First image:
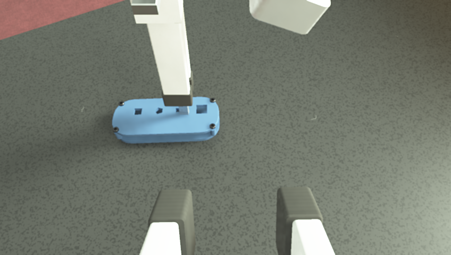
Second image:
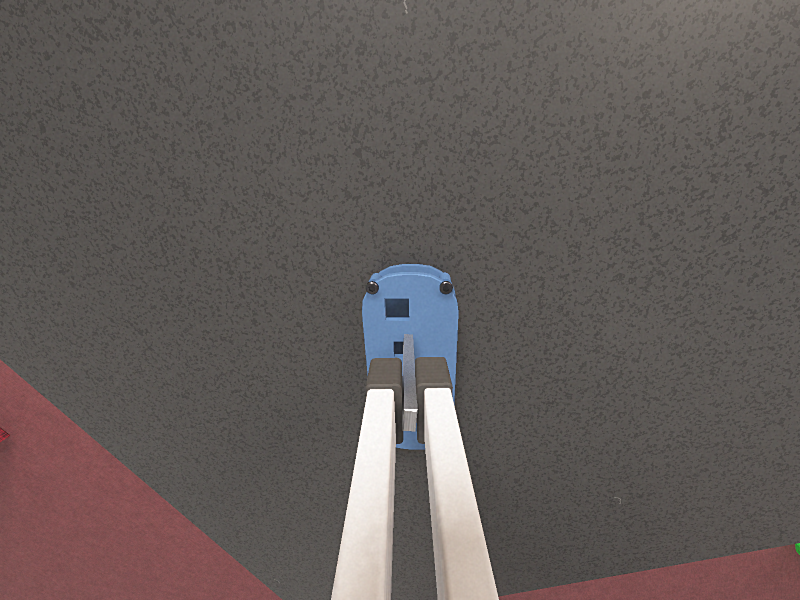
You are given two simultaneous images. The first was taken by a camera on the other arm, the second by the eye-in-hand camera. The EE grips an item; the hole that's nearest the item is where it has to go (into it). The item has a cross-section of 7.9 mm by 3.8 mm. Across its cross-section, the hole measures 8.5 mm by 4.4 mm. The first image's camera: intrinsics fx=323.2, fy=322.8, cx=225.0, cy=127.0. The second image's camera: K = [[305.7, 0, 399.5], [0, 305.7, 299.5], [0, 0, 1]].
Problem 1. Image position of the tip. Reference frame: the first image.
(184, 113)
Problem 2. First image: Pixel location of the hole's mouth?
(180, 109)
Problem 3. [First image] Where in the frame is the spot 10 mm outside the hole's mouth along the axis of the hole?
(178, 102)
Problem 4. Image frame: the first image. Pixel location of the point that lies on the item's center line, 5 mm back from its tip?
(184, 109)
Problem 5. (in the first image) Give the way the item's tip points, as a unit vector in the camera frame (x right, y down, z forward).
[-0.02, 0.52, 0.85]
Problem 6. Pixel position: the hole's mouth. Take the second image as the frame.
(398, 349)
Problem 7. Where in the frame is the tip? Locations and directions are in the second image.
(407, 342)
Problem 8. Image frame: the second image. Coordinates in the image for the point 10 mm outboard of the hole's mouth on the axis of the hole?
(396, 362)
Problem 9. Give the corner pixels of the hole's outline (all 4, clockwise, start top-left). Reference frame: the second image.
(393, 341), (403, 341), (403, 357), (394, 357)
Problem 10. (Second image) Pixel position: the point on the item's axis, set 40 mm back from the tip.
(409, 403)
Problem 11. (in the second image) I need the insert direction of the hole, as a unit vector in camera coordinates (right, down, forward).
[0.08, -0.39, 0.92]
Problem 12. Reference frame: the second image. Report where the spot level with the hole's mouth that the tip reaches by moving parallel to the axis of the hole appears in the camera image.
(407, 341)
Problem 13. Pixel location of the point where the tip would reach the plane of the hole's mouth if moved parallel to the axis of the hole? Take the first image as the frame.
(184, 113)
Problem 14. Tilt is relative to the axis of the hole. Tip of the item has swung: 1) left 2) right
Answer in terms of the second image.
1
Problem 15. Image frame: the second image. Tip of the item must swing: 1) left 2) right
2
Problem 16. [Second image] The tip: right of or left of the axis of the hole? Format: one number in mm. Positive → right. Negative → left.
3.6
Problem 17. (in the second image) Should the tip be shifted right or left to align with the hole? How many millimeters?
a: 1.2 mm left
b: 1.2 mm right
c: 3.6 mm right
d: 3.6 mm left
d
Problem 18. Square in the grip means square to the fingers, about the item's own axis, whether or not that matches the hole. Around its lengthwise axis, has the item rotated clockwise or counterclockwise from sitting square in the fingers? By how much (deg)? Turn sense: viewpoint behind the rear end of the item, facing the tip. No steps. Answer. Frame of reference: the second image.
Clockwise, 5°
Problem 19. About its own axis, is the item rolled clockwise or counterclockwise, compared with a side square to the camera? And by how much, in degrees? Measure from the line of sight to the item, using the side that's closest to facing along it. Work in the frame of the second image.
Clockwise, 6°
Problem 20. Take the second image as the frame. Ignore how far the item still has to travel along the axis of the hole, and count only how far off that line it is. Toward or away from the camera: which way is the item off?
Toward the camera
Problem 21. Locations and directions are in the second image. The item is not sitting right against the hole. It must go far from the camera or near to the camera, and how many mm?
Far from the camera, by 4.8 mm.
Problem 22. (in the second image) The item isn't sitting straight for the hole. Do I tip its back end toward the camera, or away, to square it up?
Away
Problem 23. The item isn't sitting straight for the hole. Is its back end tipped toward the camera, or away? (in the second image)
Toward
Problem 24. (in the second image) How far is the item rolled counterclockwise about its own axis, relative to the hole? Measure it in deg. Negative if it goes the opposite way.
-5
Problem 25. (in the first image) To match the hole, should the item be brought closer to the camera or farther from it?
Farther
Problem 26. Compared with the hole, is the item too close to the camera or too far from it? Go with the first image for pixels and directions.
Too close
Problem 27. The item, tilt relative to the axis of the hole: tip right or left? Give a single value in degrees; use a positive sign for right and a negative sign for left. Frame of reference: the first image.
-2
